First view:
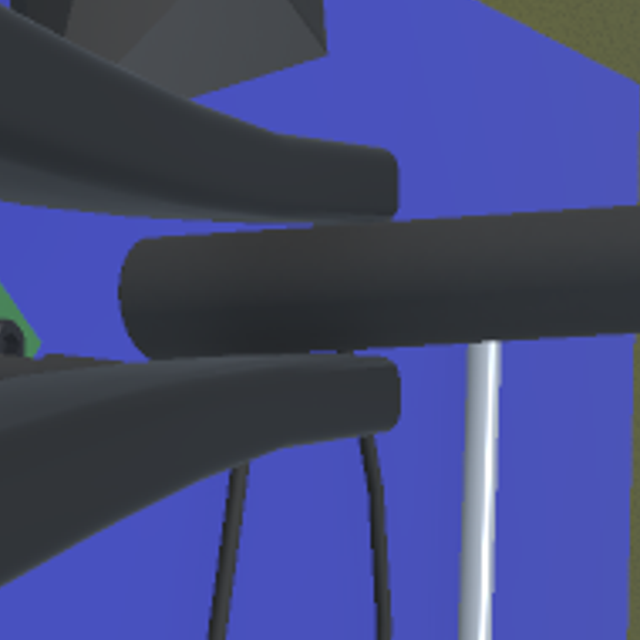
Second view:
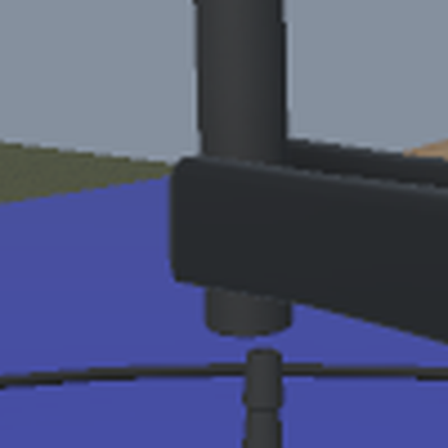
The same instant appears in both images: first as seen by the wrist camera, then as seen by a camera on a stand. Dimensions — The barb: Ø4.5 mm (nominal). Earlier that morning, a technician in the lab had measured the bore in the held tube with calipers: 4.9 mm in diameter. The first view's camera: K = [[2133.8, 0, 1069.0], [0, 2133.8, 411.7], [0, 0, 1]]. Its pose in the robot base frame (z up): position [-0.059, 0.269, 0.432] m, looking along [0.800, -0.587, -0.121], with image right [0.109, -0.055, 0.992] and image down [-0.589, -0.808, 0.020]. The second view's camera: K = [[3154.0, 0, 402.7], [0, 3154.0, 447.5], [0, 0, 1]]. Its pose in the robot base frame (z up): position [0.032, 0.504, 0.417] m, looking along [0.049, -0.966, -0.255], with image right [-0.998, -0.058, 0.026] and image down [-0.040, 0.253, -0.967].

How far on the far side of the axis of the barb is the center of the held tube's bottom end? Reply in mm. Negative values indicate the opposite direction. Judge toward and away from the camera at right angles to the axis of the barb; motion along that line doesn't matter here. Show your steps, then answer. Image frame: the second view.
The second view: leading end at (249, 325), barb at (264, 351)
The first view: leading end at (151, 299), barb at (121, 384)
Let g be the gap along the axis, d the offset away from the second view's camera, and s the offset to the right in the second view
s ≈ -1.6 mm
In the second view it looks 2.6 mm out along the axis: 0.97 g + 0.23 d = 2.6
In the first view it looks -6.3 mm across the axis (down is positive): 0.75 d + 0.67 s = -6.3
Solving: g = 4.3 mm, d = -7.0 mm
So: -7.0

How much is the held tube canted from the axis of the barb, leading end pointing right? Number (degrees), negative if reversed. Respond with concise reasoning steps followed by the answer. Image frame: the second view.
Leading end at (249, 325)
30 mm back along its center line: (240, 37)
If it were straight, that would be at (253, 35)
The difference has a component of 12.7 px left
At about 9.97 px/mm, that's 12.7 / 9.97 = 1.3 mm
Its tail end leans asin(1.3 / 30) = 2° that way, so its leading end points right
So: +2

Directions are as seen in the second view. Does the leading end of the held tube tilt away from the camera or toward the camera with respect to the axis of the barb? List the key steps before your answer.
If it were straight, the held tube would be seen about 77° from end-on
It's seen about 74° from end-on
Its tail end leans 77 - 74 = 3° toward the camera, so its leading end points away from the camera
So: away

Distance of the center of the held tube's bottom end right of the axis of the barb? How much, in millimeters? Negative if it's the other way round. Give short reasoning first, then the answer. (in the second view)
Leading end at (249, 325), barb at (264, 351)
Gap along the axis ≈ 4.3 mm
Pushed straight on, it lands at (248, 366)
Its miss has a component of 15.3 px left
Scale that way ≈ 9.57 px/mm
Offset = 15.3 / 9.57 = 1.6 mm
So: -1.6
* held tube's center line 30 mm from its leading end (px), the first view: (544, 275)
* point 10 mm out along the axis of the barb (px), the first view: (247, 387)
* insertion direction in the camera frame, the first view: [-0.99, -0.02, 0.12]
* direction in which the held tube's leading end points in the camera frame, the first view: [-0.99, 0.05, 0.13]
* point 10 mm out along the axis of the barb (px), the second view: (265, 258)
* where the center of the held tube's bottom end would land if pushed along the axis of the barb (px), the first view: (96, 298)

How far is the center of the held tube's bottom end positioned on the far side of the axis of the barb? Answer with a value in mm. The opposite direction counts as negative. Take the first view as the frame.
-3.3

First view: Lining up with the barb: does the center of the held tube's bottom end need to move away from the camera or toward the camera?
away
